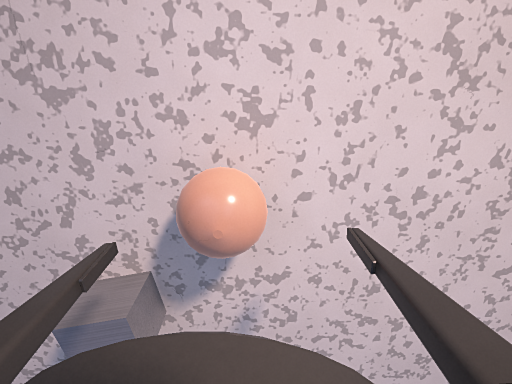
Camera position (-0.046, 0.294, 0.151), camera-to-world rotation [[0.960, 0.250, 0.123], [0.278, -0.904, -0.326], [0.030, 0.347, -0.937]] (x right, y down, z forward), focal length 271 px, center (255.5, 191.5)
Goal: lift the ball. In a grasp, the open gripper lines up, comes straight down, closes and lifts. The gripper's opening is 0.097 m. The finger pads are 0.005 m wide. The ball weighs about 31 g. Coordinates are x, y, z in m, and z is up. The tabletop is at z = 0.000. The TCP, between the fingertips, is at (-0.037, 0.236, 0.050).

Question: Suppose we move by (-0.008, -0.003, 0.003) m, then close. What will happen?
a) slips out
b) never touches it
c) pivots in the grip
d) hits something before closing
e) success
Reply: b

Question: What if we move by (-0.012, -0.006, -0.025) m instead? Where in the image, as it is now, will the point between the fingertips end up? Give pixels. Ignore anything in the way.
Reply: (209, 219)
